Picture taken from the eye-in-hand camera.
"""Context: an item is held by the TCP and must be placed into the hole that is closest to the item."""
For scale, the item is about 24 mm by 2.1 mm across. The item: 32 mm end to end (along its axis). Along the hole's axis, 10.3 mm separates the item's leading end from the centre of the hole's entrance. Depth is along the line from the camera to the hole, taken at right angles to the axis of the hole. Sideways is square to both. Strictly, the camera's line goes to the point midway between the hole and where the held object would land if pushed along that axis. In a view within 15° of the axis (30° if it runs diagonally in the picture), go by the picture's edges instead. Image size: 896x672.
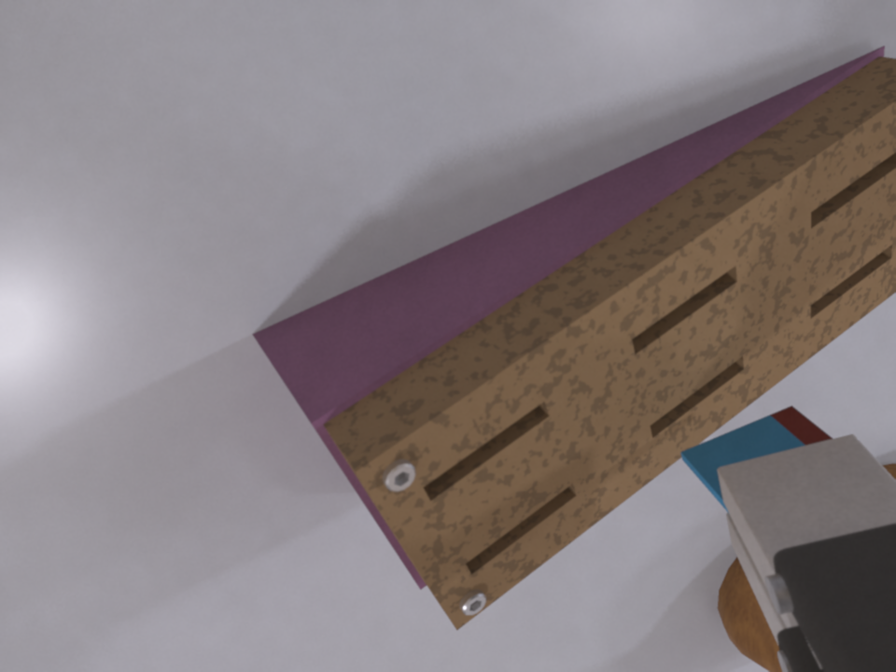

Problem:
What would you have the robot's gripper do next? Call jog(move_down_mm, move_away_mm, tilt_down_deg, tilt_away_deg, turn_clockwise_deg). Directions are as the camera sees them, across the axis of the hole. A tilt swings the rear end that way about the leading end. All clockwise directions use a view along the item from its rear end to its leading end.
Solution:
jog(-1.7, -1.7, -8, 16, -3)
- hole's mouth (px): (698, 396)
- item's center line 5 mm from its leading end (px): (751, 446)
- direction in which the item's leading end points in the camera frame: [-0.20, -0.43, 0.88]
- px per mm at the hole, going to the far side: 2.6
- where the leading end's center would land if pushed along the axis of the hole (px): (697, 406)
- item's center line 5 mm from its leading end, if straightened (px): (757, 446)
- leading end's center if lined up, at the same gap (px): (738, 422)
